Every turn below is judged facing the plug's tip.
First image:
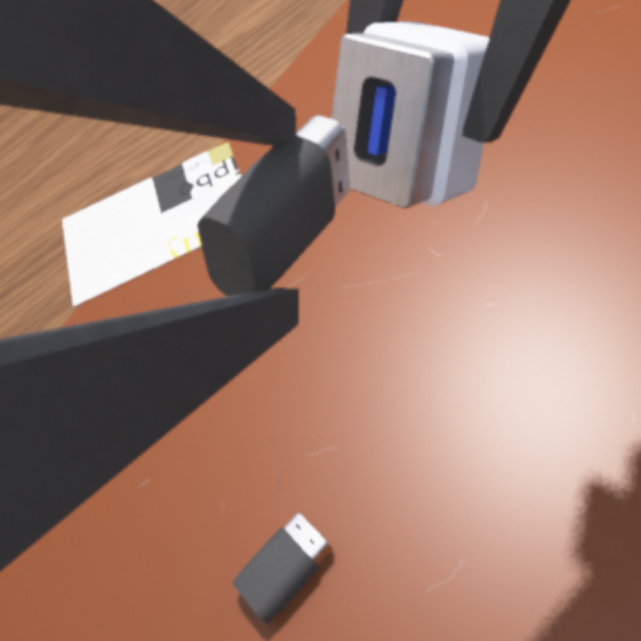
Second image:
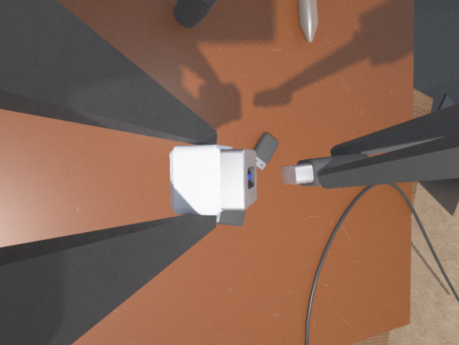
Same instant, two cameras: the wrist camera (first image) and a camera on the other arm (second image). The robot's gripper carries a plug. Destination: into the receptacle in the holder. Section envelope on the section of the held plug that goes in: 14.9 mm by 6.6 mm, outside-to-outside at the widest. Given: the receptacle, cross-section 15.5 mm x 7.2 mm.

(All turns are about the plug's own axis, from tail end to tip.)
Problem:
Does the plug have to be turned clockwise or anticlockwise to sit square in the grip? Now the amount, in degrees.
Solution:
23.6° clockwise
